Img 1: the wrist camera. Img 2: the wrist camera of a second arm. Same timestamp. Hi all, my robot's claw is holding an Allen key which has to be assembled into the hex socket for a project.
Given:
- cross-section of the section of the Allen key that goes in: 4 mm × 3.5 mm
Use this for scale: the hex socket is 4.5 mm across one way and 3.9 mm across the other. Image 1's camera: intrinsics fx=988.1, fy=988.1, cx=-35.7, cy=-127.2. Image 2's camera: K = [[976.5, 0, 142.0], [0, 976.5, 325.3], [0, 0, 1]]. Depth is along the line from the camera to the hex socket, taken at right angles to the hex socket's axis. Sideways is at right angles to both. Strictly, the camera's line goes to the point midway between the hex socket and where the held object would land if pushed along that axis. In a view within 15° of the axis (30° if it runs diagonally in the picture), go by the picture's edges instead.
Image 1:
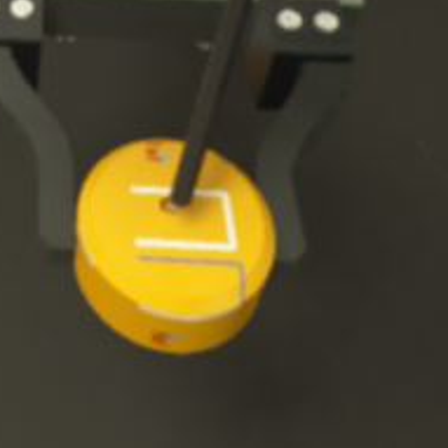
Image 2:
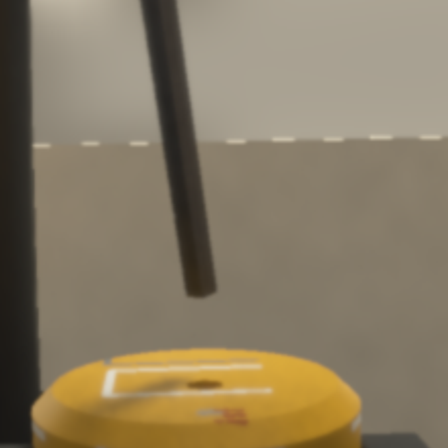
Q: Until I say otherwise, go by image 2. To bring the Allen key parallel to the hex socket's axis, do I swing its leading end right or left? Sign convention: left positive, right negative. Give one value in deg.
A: +6
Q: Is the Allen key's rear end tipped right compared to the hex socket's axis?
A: no
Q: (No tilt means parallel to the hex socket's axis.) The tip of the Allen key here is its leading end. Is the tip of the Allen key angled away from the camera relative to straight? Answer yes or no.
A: yes
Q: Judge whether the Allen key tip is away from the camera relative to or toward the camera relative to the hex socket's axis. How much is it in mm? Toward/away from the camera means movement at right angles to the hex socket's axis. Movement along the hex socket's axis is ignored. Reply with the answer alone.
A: away, 4.8 mm
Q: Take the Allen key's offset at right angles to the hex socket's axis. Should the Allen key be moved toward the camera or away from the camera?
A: toward the camera
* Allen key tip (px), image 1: [179, 200]
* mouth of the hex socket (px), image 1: [170, 206]
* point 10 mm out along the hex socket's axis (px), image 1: [177, 175]
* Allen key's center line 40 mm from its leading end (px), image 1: [235, 12]
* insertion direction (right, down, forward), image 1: [0.00, 0.77, 0.64]
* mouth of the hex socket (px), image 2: [204, 384]
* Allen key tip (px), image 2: [201, 292]
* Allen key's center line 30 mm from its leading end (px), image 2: [160, 18]
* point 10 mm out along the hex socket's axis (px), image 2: [202, 294]
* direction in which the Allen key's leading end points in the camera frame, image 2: [0.16, 0.89, 0.43]
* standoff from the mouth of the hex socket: 9.5 mm
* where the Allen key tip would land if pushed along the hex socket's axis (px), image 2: [203, 374]
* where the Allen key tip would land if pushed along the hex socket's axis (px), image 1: [172, 229]
